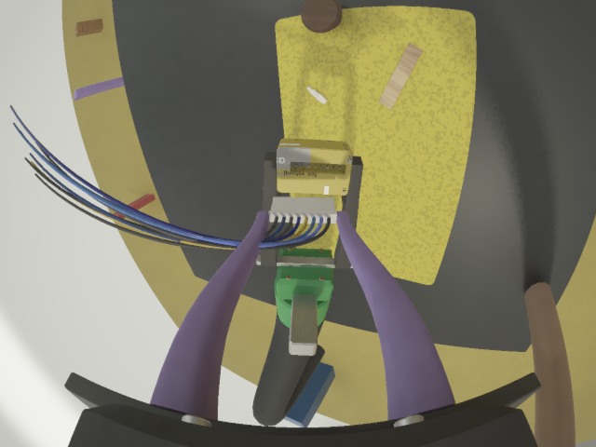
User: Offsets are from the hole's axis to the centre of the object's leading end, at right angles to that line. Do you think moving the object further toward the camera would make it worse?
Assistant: No

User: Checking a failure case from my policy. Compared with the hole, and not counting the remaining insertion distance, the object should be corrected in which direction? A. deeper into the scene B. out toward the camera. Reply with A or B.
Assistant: B

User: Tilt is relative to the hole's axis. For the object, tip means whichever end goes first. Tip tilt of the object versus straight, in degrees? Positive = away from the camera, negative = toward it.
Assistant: -10°

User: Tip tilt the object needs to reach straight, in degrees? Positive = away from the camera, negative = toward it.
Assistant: +10°

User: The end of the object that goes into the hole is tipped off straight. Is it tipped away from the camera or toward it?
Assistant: toward

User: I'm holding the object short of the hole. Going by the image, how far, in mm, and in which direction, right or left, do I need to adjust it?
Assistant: 10.0 mm, right

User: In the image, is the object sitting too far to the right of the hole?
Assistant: No

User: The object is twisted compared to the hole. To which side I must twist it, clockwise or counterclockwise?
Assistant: Clockwise

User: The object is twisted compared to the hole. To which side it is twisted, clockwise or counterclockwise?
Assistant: Counterclockwise

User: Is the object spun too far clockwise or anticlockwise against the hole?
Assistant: anticlockwise
